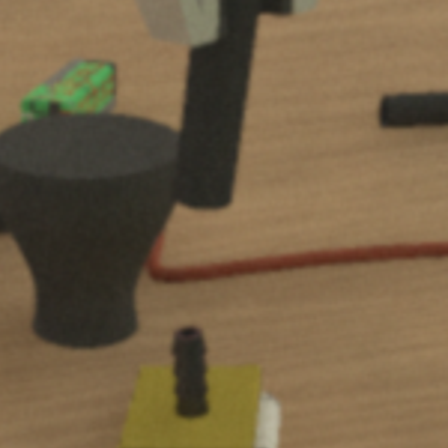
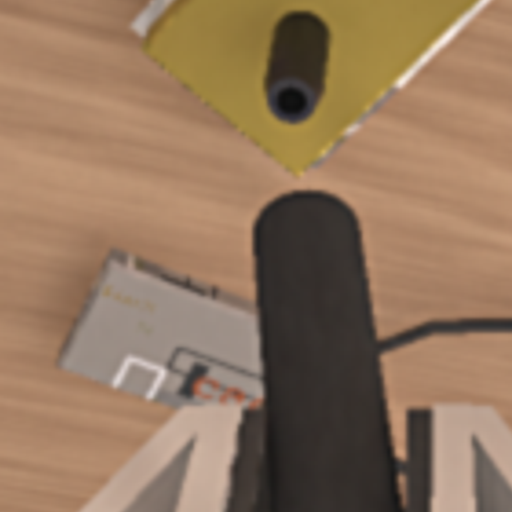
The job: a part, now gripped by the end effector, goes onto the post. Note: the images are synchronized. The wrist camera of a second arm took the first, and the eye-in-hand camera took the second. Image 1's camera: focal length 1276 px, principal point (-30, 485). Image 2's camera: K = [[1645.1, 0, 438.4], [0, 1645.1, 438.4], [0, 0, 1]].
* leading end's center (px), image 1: (201, 200)
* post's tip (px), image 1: (188, 332)
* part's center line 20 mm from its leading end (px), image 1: (217, 79)
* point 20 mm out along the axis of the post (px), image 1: (182, 226)
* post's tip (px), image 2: (291, 101)
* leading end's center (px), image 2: (306, 232)
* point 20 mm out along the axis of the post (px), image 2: (276, 196)
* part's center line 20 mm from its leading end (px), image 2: (322, 374)
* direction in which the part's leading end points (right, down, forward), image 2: [-0.12, -0.68, 0.72]
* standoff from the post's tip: 24.1 mm
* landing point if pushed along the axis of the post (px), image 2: (321, 115)
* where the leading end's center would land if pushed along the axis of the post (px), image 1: (207, 329)
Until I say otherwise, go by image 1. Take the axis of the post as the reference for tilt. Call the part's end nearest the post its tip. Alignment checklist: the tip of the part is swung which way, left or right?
left
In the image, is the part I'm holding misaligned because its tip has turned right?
No
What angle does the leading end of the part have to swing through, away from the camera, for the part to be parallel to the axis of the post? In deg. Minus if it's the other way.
0
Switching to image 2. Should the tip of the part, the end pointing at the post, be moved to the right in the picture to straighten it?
Yes
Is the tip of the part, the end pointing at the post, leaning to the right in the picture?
No
